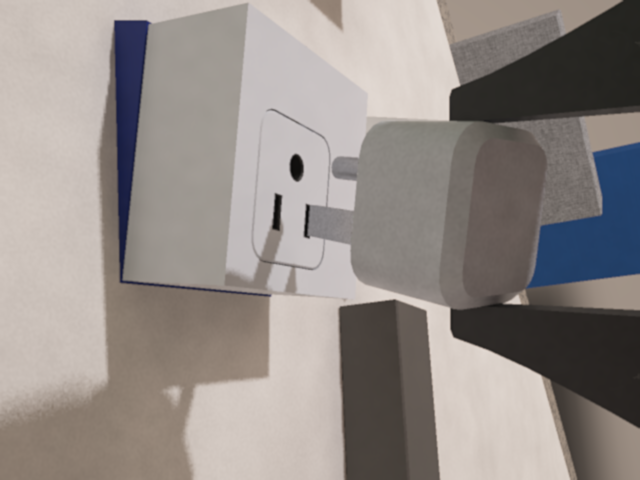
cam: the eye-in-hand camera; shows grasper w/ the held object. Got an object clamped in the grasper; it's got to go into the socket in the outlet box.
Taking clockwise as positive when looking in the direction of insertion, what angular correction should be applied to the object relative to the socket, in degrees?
10°
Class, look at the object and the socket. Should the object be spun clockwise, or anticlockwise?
clockwise
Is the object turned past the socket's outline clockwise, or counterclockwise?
counterclockwise
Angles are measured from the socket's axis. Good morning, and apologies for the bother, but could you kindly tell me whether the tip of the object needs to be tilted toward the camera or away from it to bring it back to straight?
Toward
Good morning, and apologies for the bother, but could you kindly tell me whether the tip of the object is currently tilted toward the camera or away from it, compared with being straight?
Away
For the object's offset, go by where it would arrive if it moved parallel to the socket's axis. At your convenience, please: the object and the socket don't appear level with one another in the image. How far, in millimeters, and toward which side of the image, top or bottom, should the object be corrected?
Toward the top, 1 mm
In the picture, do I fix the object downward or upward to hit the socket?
Fix it upward in the picture.
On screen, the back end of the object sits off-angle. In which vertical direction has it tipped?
Down
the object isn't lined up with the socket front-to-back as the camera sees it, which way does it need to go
back, away from the camera
